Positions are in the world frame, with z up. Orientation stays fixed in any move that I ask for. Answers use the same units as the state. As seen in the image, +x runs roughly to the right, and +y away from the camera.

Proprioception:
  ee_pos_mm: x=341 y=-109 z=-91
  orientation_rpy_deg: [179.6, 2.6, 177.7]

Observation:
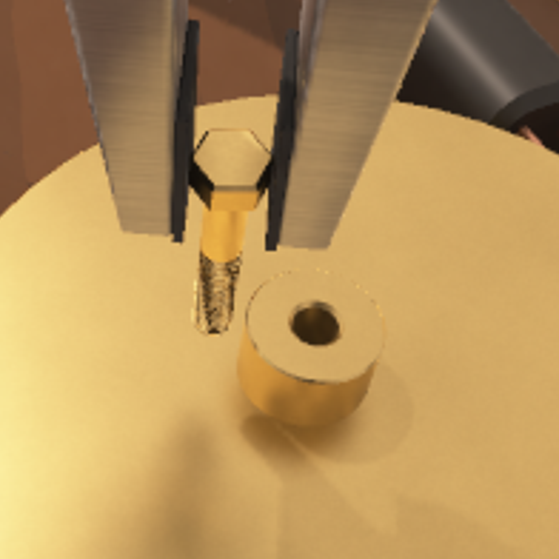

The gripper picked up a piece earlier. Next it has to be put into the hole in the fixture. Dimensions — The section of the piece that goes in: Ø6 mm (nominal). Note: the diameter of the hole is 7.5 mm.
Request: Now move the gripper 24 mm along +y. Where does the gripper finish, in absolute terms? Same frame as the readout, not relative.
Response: x=341 y=-85 z=-91
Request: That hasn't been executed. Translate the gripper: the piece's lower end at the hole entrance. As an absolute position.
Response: x=358 y=-105 z=-95
